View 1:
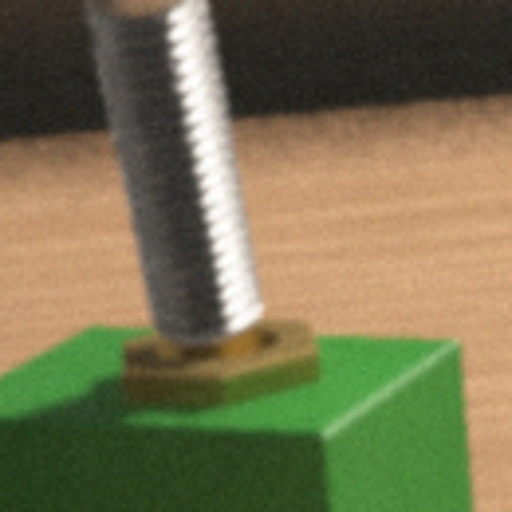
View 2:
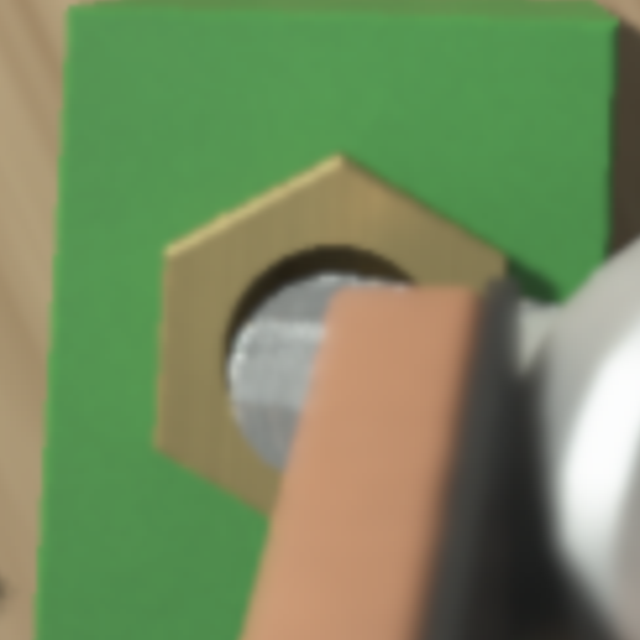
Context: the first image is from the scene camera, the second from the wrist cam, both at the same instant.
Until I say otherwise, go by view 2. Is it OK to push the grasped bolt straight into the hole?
Not yet. Tilt the grasped bolt's back end 18° left and 4° down in the image, pivoting on its tip. Move the grasped bolt 1.0 mm up in the image. Then push it straight in.
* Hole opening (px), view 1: (218, 343)
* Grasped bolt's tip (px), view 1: (207, 315)
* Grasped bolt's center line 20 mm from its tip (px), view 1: (175, 152)
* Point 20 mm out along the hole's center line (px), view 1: (202, 158)
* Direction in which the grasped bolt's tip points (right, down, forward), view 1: [0.09, 0.89, 0.45]
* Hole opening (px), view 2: (331, 352)
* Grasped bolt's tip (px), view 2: (326, 377)
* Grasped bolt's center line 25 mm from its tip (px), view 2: (454, 412)
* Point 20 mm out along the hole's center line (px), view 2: (310, 406)
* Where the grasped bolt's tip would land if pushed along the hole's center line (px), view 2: (329, 370)
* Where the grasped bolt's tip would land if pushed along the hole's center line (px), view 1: (210, 343)
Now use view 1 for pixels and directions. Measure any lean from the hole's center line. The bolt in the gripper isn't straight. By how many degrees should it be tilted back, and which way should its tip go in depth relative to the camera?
18°, tip toward the camera
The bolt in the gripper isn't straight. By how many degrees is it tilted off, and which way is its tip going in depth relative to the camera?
18°, tip away from the camera
